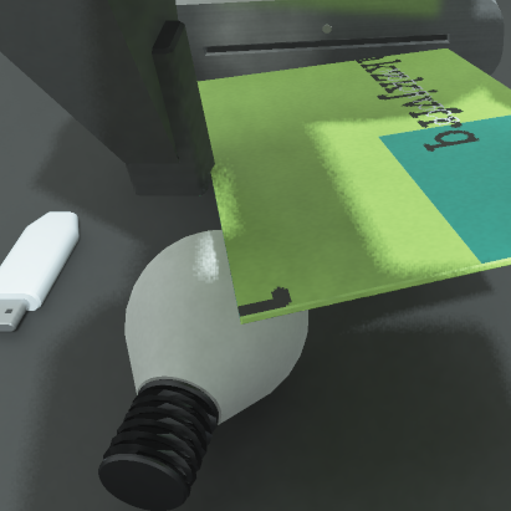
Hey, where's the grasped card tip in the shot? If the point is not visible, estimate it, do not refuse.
[325, 66]
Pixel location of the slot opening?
[328, 44]
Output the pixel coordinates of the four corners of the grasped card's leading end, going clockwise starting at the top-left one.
[199, 80], [440, 48], [440, 52], [200, 85]
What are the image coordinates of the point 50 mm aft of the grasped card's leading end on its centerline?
[395, 149]
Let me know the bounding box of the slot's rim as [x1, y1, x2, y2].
[209, 35, 443, 53]
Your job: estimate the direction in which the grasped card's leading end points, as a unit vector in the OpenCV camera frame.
[-0.31, -0.33, 0.89]
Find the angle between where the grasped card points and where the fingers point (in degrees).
72°
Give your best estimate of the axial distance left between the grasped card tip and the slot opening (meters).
0.014 m
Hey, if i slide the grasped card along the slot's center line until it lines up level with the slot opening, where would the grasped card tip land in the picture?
[325, 35]
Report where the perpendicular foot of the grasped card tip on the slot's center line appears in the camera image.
[328, 75]
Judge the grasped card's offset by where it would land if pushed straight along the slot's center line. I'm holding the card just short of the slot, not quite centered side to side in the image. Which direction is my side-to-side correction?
Rightward.
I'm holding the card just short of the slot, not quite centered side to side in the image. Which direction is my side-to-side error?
Leftward.
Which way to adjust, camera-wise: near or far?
Far.
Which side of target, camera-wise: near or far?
Near.
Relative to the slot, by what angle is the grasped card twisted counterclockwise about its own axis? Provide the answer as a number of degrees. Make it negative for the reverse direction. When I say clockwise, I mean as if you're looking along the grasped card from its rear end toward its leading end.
0
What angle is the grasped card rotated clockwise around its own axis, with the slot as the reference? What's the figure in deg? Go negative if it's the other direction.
0
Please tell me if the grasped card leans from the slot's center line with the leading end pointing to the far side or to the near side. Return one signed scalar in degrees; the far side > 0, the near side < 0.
13
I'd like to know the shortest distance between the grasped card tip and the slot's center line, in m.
0.002 m
